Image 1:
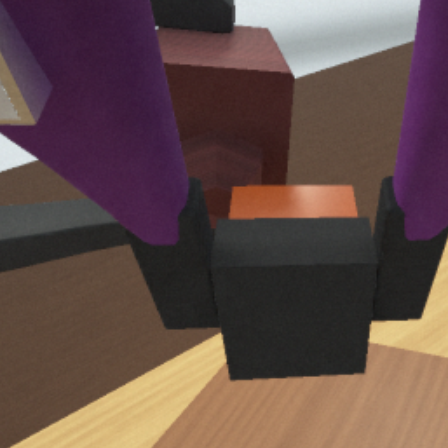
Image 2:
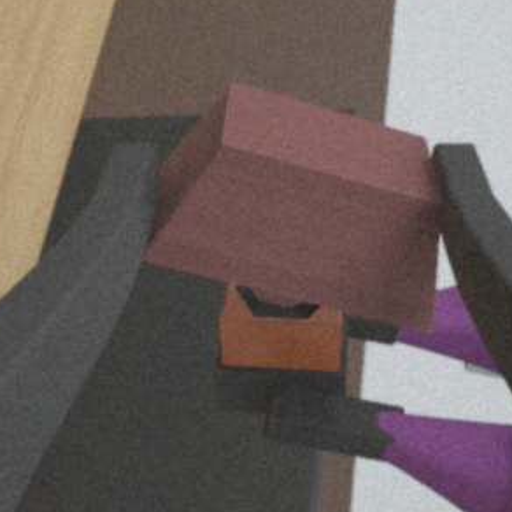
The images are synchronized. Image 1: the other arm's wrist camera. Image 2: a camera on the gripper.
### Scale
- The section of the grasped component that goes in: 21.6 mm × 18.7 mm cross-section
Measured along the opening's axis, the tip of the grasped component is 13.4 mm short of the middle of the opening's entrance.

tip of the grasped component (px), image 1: (217, 202)
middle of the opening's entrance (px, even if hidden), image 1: (294, 237)
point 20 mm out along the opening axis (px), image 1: (293, 182)
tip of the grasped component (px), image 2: (272, 286)
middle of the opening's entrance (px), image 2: (284, 288)
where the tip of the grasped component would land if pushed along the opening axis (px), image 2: (273, 340)
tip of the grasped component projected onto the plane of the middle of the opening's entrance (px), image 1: (211, 241)
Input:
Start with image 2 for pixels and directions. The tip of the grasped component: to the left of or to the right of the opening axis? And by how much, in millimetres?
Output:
left, 2 mm
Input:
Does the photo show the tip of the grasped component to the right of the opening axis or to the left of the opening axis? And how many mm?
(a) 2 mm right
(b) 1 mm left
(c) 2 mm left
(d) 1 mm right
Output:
c
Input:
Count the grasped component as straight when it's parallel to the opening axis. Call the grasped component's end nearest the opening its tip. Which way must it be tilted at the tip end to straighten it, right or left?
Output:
right
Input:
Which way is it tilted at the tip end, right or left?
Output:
left
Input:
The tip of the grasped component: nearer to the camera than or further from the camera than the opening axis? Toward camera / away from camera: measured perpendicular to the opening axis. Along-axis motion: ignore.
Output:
nearer
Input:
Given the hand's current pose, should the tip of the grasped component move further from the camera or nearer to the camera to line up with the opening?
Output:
further
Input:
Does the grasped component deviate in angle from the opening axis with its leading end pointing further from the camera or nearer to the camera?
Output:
further
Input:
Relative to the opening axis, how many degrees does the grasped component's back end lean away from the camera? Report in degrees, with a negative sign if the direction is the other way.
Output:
-2.6
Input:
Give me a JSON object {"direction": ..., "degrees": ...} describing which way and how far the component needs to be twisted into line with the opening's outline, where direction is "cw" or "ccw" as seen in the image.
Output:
{"direction": "cw", "degrees": 4.4}
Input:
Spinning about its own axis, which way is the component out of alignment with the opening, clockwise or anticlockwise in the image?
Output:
It's out anticlockwise.
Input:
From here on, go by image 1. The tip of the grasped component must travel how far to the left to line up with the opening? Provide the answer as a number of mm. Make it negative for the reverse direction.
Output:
-16
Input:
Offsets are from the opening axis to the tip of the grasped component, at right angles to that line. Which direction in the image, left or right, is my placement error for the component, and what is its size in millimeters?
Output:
Left, 16 mm
